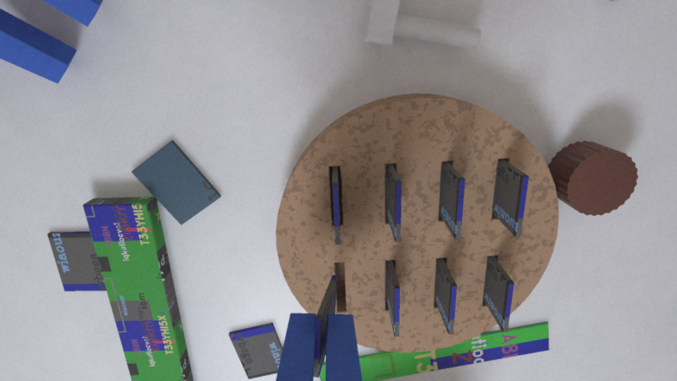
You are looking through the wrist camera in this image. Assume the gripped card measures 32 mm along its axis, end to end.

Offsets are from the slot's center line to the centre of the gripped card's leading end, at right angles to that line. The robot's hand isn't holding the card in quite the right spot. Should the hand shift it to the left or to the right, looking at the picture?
It should shift it to the right.
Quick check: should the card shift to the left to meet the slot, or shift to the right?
It should shift to the right.
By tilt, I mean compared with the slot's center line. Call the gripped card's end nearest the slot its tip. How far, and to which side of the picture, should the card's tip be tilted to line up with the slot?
10° to the left
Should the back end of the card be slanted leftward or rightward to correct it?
It should be slanted rightward.
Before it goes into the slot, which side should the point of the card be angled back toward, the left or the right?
It should be angled back toward the left.
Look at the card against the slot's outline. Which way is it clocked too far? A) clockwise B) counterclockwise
A
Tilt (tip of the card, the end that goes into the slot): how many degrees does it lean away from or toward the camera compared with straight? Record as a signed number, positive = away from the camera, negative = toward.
6°
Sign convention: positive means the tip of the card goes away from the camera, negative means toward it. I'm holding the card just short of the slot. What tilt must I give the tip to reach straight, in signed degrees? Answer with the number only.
-6
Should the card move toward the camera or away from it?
away
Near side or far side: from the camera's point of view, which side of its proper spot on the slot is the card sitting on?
Near side
